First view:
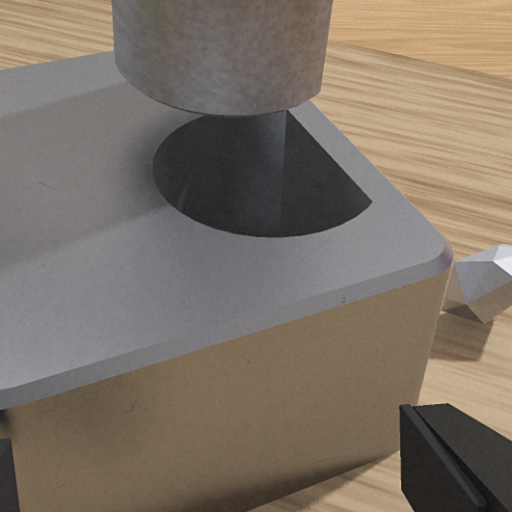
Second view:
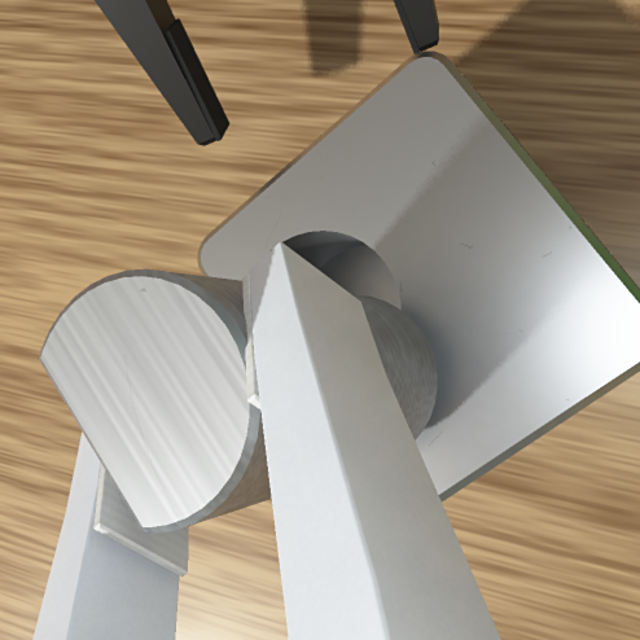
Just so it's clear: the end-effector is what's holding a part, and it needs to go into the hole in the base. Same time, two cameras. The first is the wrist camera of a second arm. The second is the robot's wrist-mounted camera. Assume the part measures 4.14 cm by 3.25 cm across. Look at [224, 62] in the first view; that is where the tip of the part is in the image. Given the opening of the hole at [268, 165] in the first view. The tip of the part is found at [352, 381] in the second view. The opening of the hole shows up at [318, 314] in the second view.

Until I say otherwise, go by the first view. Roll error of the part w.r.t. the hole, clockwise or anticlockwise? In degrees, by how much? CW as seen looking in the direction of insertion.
0°
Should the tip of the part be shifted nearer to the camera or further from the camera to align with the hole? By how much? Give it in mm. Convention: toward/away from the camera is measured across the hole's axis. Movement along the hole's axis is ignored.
Nearer, 18.5 mm
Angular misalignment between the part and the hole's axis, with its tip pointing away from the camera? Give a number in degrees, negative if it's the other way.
1
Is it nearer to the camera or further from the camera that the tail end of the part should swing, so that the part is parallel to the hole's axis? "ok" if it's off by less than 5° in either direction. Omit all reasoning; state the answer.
ok
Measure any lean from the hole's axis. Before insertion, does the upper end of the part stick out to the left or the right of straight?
right
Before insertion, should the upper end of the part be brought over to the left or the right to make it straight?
left
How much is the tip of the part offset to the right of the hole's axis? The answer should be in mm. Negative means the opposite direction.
-8.5
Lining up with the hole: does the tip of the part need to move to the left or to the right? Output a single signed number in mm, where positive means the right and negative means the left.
8.5
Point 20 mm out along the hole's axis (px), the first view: [272, 65]
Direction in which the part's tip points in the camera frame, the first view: [-0.09, 0.72, 0.69]
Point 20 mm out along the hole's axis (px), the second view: [291, 312]
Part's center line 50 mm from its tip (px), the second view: [268, 389]
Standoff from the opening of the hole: 10.8 mm
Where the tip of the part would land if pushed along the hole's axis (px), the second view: [365, 379]
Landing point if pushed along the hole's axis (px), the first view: [224, 112]
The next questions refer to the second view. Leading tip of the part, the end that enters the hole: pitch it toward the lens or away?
Away
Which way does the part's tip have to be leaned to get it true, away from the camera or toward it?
Away
